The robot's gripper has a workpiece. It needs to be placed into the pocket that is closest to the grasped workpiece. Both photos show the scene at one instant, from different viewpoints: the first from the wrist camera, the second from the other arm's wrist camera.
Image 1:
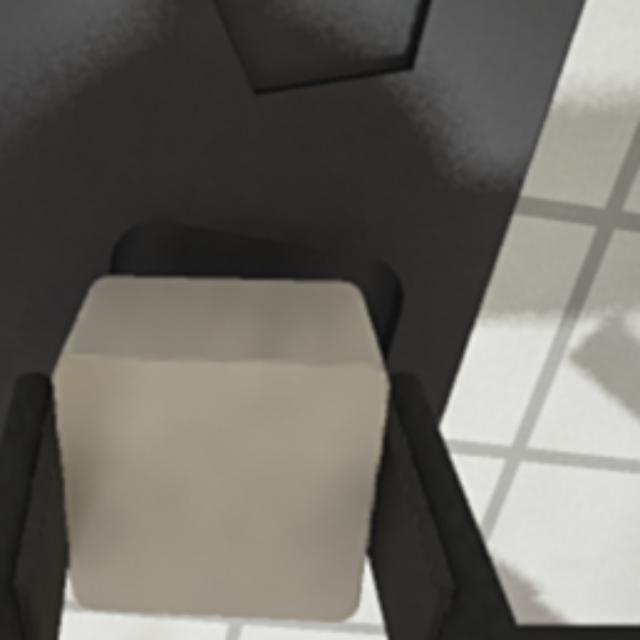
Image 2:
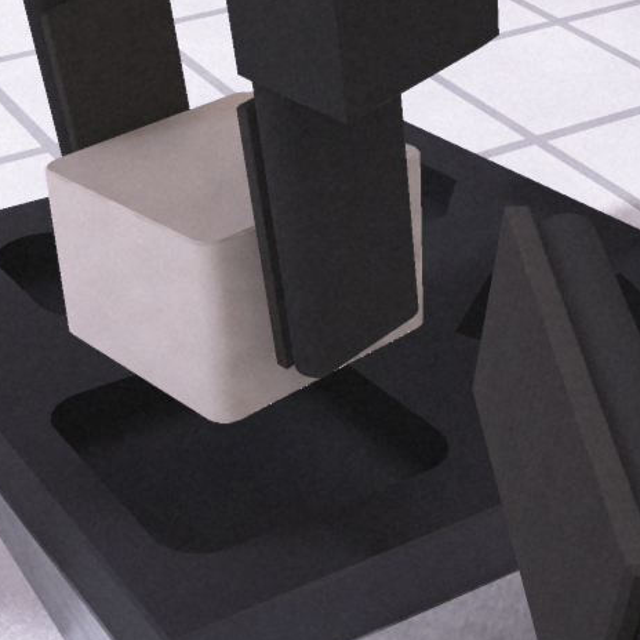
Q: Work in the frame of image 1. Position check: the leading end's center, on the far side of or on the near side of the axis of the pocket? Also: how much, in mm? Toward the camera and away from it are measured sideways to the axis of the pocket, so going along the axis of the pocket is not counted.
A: near side, 2 mm

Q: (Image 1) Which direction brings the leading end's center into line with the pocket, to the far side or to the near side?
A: far side

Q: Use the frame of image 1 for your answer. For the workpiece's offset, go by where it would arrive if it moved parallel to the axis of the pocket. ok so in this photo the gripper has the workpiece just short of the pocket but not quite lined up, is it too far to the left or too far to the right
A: too far to the left

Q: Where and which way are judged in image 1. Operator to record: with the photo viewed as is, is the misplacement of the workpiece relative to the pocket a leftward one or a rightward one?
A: Leftward

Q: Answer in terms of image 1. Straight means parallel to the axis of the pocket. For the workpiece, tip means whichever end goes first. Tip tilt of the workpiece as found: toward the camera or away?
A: As found, the tip is tilted 2° toward the camera.

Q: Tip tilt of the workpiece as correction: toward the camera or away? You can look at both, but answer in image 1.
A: As correction, the tip should be tilted 2° away from the camera.

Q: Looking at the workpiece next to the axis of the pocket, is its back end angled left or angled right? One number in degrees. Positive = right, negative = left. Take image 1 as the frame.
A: 0

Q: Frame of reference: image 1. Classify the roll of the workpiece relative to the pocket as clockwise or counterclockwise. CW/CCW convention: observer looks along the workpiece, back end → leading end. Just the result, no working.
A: counterclockwise
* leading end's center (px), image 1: (221, 400)
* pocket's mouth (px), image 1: (237, 375)
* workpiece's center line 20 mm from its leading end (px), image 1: (216, 487)
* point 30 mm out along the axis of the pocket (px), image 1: (236, 485)
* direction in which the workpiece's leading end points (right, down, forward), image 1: [0.07, -0.49, 0.87]
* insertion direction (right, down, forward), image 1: [0.07, -0.46, 0.89]
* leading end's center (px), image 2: (242, 325)
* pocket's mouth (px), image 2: (243, 429)
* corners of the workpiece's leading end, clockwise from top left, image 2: (61, 328), (258, 241), (432, 322), (223, 430)
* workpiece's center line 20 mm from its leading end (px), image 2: (229, 177)
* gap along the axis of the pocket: 13 mm
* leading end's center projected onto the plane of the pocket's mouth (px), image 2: (247, 416)
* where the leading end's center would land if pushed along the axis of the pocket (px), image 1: (223, 359)
